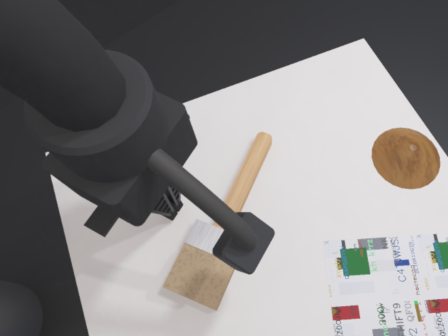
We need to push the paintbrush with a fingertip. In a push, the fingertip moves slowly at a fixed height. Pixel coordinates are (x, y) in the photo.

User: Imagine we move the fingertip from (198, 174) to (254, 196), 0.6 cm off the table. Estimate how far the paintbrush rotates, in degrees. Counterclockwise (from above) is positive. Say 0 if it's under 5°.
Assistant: -21
